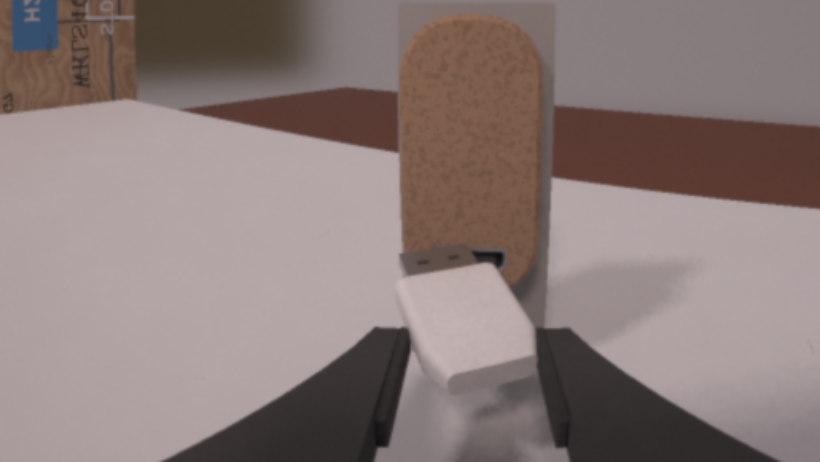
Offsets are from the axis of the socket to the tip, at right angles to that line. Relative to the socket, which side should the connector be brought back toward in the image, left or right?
Right

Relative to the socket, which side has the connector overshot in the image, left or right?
Left

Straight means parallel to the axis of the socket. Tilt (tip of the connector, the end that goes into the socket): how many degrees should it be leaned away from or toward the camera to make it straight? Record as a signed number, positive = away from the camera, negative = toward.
6°

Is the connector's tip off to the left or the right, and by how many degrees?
The left, 27°

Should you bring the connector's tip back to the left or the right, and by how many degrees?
The right, 27°

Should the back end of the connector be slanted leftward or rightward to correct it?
It should be slanted leftward.
